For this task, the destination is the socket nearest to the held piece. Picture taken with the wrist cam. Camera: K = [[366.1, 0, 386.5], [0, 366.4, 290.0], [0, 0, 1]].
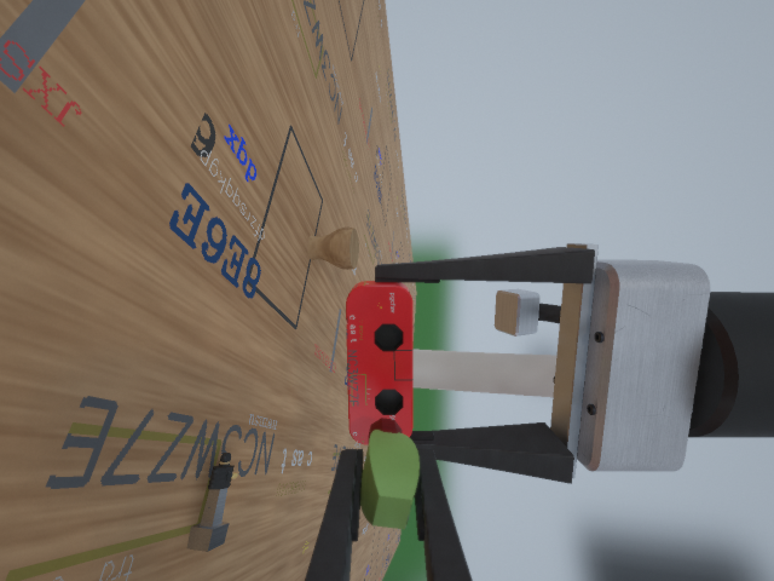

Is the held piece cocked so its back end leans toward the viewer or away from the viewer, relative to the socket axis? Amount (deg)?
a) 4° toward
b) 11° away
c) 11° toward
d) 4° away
d
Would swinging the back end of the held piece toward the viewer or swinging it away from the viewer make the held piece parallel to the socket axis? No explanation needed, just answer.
toward
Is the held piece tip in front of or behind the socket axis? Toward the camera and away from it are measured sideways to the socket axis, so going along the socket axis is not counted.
behind
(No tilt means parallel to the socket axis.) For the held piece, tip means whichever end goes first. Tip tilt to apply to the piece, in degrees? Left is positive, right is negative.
-3°
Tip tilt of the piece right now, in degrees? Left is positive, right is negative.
+3°
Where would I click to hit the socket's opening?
(389, 402)
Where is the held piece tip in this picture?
(384, 431)
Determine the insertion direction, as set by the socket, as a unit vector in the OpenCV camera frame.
[0.00, -0.16, 0.99]
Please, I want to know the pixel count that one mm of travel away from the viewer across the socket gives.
2.0
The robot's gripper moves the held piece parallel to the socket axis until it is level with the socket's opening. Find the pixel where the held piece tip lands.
(385, 405)
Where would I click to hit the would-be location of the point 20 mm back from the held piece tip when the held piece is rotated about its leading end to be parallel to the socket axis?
(384, 462)
